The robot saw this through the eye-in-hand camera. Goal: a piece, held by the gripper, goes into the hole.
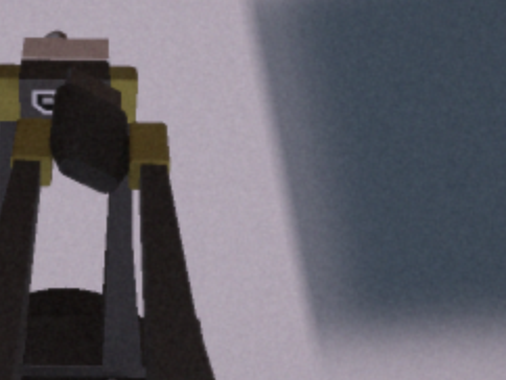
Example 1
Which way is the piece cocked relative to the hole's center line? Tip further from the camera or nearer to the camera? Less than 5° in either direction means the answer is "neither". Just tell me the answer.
neither
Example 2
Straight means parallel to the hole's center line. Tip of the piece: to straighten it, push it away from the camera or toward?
Away
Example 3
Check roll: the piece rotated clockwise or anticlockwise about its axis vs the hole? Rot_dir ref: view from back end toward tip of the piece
clockwise
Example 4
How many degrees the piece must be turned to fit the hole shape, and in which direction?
30° counterclockwise
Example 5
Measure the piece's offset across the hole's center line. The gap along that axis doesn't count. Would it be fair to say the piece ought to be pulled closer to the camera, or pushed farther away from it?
pushed
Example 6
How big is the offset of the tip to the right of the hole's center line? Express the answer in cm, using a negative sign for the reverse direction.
0.68
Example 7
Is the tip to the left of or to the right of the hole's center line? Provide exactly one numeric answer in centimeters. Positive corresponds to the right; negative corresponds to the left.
0.68
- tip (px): (91, 84)
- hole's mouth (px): (64, 102)
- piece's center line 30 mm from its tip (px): (88, 164)
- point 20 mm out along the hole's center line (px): (62, 148)
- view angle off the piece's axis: 34°
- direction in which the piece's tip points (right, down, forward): [0.02, -0.62, 0.78]
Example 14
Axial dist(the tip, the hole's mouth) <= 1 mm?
no
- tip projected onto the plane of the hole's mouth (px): (91, 71)
